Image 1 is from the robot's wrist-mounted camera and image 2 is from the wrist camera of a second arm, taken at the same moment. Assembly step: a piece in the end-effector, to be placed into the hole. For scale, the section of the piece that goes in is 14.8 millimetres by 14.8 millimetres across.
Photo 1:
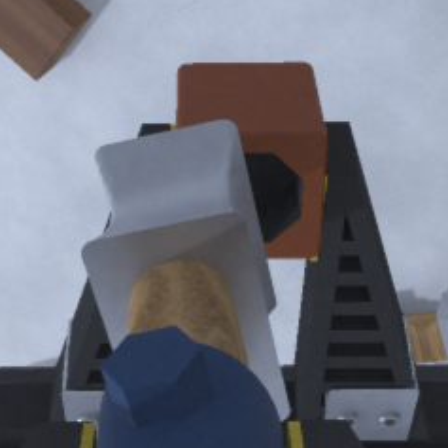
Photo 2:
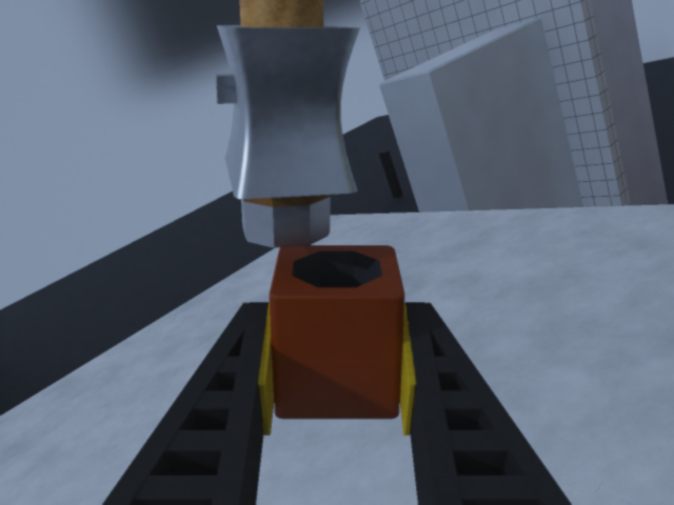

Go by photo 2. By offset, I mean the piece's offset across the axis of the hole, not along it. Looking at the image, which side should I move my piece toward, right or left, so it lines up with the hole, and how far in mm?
Right, 8.9 mm

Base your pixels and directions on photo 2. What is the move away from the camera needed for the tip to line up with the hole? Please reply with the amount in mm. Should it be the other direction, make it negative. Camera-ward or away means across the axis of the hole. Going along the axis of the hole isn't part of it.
-4.4

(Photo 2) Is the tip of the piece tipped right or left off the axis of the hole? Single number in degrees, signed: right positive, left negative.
0

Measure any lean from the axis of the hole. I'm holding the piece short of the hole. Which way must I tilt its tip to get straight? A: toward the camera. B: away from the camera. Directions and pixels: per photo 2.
B

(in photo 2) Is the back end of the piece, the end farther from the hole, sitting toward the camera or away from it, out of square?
Away from it

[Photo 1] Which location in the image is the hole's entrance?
[250, 199]

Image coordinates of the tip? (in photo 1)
[189, 193]

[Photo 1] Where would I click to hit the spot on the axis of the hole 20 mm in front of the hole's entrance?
[256, 276]

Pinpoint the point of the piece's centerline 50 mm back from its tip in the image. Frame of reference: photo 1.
[191, 421]

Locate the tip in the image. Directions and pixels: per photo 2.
[286, 233]

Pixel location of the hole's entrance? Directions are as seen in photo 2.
[337, 268]

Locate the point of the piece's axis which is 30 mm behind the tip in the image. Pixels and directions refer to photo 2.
[281, 57]

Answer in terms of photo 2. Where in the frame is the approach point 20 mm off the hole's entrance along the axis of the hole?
[337, 156]

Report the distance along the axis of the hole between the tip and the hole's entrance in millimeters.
5.0 mm

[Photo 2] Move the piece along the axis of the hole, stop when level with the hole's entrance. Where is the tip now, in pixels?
[286, 258]

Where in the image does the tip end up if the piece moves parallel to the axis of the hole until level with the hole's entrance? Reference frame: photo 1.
[189, 176]

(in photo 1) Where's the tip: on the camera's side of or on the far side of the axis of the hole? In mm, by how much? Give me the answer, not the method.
camera's side, 4.4 mm

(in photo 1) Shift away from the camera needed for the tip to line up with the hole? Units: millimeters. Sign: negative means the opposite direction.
+4.4
